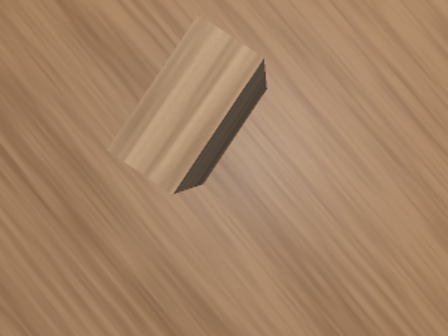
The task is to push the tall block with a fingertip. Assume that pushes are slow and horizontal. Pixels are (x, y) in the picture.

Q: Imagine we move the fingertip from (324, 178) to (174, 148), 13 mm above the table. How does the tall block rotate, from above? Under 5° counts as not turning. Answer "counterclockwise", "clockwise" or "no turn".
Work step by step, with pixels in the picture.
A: In the picture, it goes mostly left.
The center of mass is at (201, 114). Projected to the push's height, it's at (209, 119).
The push's line passes below the center of mass.
Pushing left, below the center of mass, turns it clockwise.
Answer: clockwise
